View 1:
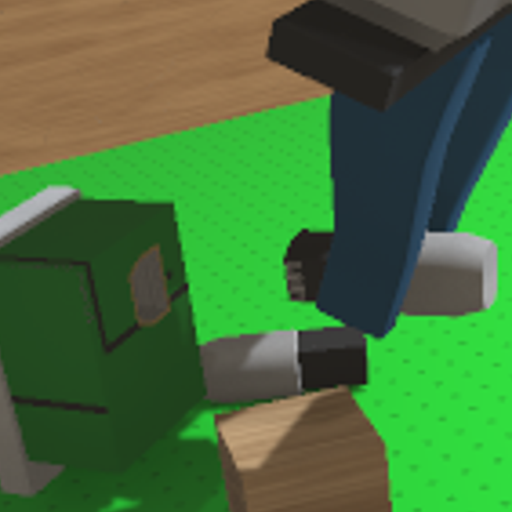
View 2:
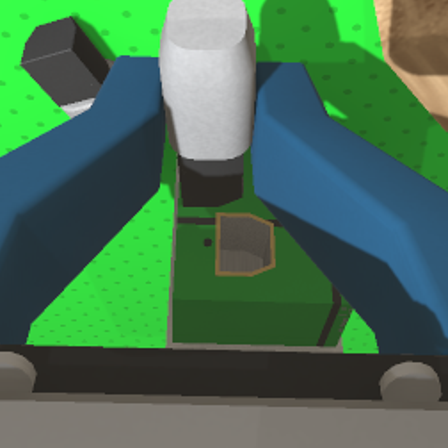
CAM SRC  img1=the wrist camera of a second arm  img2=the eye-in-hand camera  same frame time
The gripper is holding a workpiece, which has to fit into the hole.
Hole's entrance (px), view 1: (149, 289)
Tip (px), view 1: (295, 270)
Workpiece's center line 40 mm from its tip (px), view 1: (477, 275)
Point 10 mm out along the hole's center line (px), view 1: (188, 292)
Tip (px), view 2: (213, 176)
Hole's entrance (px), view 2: (245, 243)
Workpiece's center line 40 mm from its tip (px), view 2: (206, 31)
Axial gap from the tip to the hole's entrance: 32.1 mm
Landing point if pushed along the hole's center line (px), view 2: (207, 254)
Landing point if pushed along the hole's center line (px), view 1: (165, 261)
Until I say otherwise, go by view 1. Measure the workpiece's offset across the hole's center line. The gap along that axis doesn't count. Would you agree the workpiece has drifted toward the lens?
No
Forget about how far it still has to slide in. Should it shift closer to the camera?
Yes
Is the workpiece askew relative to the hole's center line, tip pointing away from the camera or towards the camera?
Towards
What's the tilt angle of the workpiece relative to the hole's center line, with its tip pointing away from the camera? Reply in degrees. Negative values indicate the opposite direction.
-3
